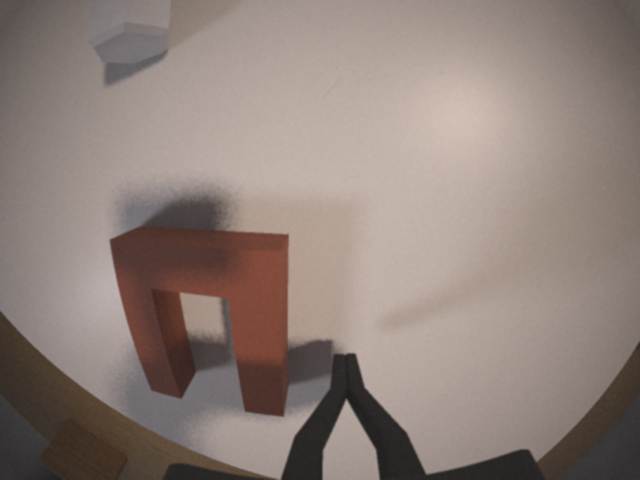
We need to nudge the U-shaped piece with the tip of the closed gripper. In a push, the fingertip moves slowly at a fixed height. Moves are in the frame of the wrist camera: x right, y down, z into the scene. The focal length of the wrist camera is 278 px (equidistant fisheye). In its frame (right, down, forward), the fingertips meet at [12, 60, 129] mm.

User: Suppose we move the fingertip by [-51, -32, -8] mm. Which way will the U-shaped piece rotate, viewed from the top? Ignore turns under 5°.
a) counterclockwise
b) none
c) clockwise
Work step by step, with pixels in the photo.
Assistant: The push goes from [344, 361] to [235, 302].
In the photo, it goes mostly left.
The center of mass is at [203, 317]. Projected to the push's height, it's at [199, 322].
The push's line passes above the center of mass.
Pushing left, above the center of mass, turns it counterclockwise.
Answer: a
